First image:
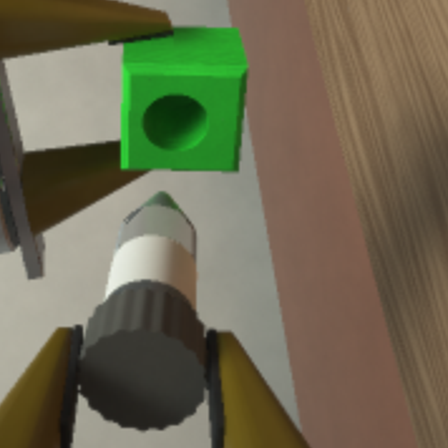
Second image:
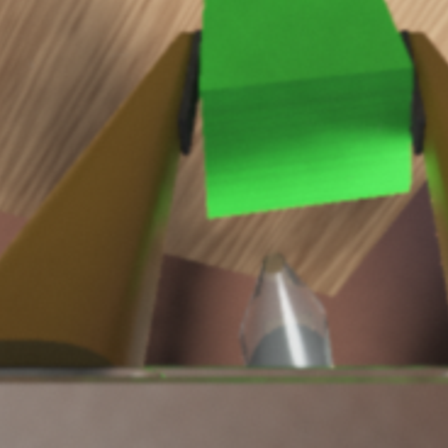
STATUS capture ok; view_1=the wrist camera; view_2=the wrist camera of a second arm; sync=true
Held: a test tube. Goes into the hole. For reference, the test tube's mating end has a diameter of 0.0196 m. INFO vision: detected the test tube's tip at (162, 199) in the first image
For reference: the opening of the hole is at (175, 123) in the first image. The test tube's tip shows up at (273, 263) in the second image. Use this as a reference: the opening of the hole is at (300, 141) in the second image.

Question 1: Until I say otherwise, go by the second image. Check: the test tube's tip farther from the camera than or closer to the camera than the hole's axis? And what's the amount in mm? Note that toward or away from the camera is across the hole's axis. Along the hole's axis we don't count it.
Closer, 4 mm
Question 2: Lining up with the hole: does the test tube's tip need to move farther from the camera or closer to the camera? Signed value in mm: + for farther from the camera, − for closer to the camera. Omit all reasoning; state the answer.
4
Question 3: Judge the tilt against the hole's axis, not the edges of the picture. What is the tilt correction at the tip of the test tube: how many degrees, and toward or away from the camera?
4° toward the camera
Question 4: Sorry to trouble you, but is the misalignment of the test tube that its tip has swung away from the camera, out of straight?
Yes
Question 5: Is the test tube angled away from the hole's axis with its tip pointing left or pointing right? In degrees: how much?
Left, 5°
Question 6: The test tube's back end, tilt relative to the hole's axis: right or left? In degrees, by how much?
Right, 5°
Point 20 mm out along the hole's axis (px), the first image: (176, 162)
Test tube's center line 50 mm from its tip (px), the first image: (146, 341)
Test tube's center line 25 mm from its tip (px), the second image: (287, 355)
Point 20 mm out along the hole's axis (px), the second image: (302, 214)
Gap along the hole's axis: 28 mm
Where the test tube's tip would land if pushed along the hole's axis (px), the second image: (269, 160)
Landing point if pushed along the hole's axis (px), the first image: (162, 141)
